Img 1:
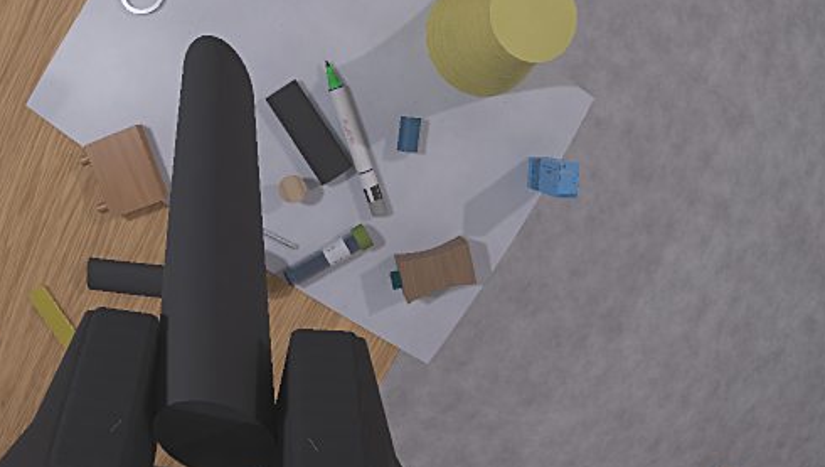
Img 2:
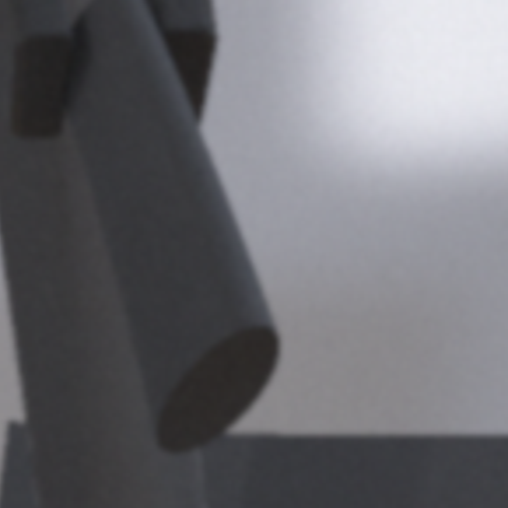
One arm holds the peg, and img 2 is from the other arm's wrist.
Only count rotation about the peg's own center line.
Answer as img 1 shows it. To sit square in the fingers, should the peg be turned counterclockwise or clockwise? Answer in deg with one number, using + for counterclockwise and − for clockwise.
-17
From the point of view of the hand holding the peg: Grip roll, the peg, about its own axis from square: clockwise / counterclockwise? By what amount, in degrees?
Counterclockwise, 17°
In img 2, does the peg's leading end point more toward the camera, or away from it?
Toward
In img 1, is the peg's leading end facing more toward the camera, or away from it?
Away
